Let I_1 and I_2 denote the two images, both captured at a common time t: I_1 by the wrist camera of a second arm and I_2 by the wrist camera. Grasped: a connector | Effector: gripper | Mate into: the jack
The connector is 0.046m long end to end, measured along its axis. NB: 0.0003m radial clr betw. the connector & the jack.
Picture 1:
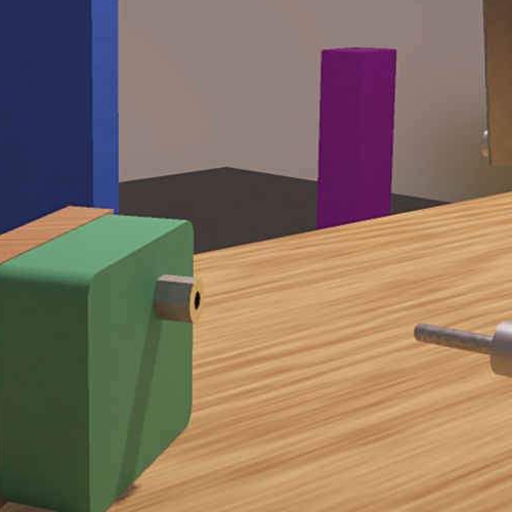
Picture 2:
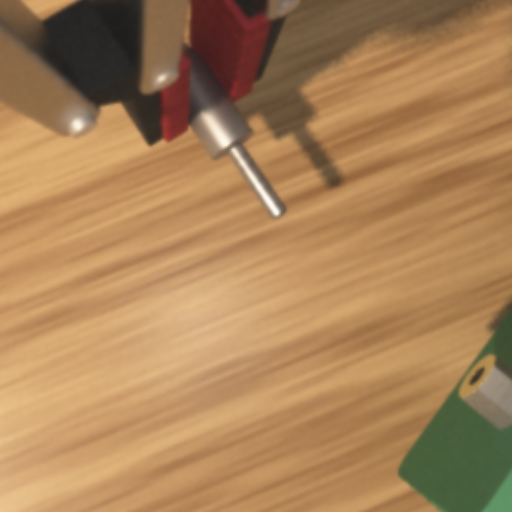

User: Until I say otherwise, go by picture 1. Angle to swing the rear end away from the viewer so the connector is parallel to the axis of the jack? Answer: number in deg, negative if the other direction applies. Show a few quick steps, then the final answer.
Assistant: If it were straight, the connector would be seen about 82° from end-on
It's seen about 66° from end-on
Its rear end leans 82 - 66 = 16° toward the viewer, so its tip points away from the viewer
Answer: 16
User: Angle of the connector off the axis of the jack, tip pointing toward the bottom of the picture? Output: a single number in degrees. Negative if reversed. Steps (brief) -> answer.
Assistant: Tip at (416, 331)
10 mm back along its center line: (462, 340)
If it were straight, that would be at (466, 336)
The difference has a component of 3.7 px toward the bottom of the picture
At about 4.86 px/mm, that's 3.7 / 4.86 = 0.8 mm
Its rear end leans asin(0.8 / 10) = 5° that way, so its tip points toward the top of the picture
Answer: -5
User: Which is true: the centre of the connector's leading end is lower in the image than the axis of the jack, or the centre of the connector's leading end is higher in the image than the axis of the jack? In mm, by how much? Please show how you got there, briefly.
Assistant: Tip at (416, 331), jack at (197, 300)
Gap along the axis ≈ 48.5 mm
Pushed straight in, it lands at (196, 307)
Its miss has a component of 7.2 px toward the bottom of the picture
Scale that way ≈ 4.37 px/mm
Offset = 7.2 / 4.37 = 1.6 mm
Answer: lower, 1.6 mm
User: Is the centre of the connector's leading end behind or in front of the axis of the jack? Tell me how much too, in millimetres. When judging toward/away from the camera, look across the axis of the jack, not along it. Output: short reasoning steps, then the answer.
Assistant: Picture 1: tip at (416, 331), jack at (197, 300)
Picture 2: tip at (280, 216), jack at (477, 376)
Let g be the gap along the axis, d the offset away from picture 1's camera, and s the offset downward in picture 1
s ≈ 1.6 mm
In picture 1 it looks 46.2 mm out along the axis: 0.95 g + 0.3 d = 46.2
In picture 2 it looks -0.2 mm across the axis (down is positive): 0.99 d - 0.11 s = -0.2
Solving: g = 48.6 mm, d = 0.0 mm
Answer: 0.0 mm
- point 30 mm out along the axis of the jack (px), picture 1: (329, 314)
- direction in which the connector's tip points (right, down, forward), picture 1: [-0.72, -0.11, 0.69]
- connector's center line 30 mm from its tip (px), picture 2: (203, 101)
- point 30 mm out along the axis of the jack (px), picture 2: (352, 275)
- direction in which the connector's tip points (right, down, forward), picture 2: [0.53, 0.81, -0.24]
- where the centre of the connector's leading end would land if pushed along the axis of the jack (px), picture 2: (475, 373)
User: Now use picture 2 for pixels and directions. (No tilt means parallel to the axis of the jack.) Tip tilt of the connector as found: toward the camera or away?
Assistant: As found, the tip is tilted 3° toward the camera.
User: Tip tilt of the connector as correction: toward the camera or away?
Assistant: As correction, the tip should be tilted 3° away from the camera.
